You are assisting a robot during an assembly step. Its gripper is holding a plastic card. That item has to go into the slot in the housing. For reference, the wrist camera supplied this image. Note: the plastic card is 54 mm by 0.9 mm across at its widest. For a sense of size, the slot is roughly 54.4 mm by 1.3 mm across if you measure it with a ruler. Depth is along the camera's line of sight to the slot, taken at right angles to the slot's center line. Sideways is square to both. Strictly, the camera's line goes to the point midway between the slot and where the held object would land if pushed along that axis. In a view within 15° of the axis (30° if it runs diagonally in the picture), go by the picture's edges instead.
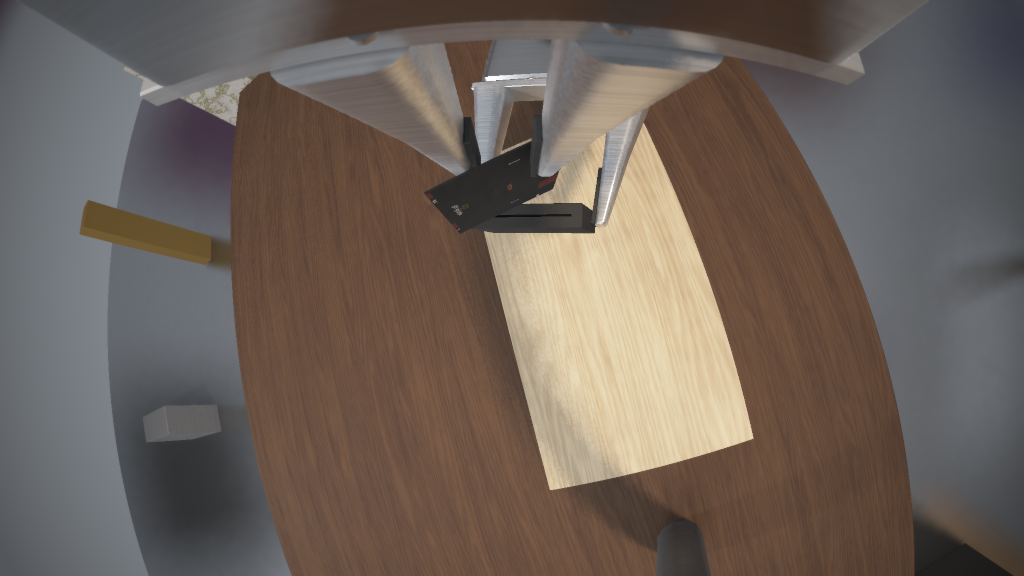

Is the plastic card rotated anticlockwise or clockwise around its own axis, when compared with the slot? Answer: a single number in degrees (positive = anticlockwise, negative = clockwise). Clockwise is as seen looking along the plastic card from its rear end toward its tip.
29
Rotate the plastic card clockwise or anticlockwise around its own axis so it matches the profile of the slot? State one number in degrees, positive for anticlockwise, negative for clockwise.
-29
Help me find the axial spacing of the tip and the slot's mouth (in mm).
9.7
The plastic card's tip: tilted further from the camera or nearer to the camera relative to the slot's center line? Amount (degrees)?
19° further
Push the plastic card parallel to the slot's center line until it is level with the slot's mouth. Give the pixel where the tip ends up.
(513, 212)
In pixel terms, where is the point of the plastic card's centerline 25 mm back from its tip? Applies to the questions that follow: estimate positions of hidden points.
(505, 199)
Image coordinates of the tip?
(506, 210)
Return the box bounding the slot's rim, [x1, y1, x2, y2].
[478, 214, 569, 217]
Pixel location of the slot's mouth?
(522, 215)
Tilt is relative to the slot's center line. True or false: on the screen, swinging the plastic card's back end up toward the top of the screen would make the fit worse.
True
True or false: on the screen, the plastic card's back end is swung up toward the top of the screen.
True
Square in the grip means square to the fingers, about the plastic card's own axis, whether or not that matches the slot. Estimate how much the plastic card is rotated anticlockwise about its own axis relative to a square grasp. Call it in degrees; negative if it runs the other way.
25
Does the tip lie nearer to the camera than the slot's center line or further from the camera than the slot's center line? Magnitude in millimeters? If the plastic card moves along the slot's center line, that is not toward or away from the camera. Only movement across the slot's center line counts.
5.5 mm further
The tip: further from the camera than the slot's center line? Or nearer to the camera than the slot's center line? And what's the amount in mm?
5.5 mm further
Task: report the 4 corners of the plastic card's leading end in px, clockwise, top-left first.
(461, 231), (549, 188), (550, 190), (462, 232)
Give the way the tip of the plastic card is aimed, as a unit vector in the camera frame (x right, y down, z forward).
[0.01, 0.02, 1.00]
